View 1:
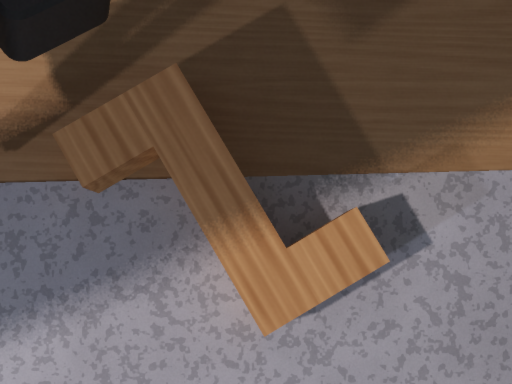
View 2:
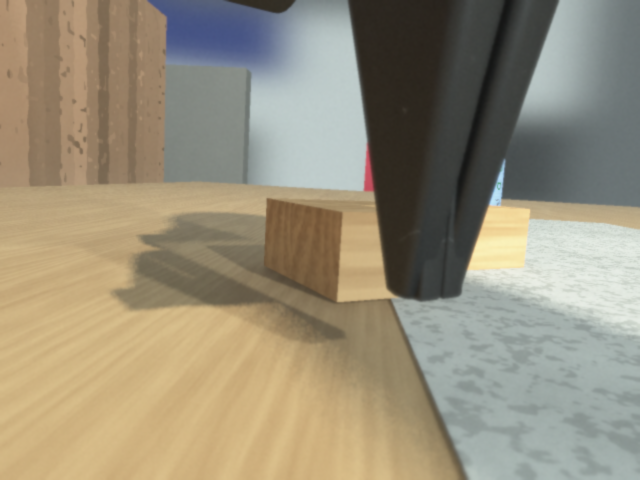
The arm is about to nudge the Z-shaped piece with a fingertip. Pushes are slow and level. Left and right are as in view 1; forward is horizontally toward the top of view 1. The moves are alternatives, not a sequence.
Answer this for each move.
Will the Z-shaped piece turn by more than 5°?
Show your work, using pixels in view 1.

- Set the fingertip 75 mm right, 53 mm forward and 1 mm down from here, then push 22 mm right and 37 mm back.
Center of mass: [221, 199]
Path: [130, 46] to [183, 136]
The line of the push goes through the center of mass.
That leaves almost no lever to turn it.
Answer: No

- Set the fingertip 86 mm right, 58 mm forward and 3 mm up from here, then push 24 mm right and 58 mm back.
Center of mass: [221, 199]
Path: [153, 30] to [213, 174]
Looking along the push, its line passes 1 mm left of the center of mass.
That leaves almost no lever to turn it.
Answer: No

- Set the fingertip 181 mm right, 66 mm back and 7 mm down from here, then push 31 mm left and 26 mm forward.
Center of mass: [221, 199]
Path: [395, 344] to [315, 276]
Looking along the push, its line passes 1 mm right of the center of mass.
That leaves almost no lever to turn it.
Answer: No

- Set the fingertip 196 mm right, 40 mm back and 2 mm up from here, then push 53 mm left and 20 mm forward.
Center of mass: [221, 199]
Path: [436, 279] to [297, 227]
The line of the push goes through the center of mass.
That leaves almost no lever to turn it.
Answer: No

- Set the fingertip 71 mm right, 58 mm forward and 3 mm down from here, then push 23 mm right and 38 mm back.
Center of mass: [221, 199]
Path: [121, 35] to [175, 127]
Looking along the push, its line passes 1 mm right of the center of mass.
That leaves almost no lever to turn it.
Answer: No
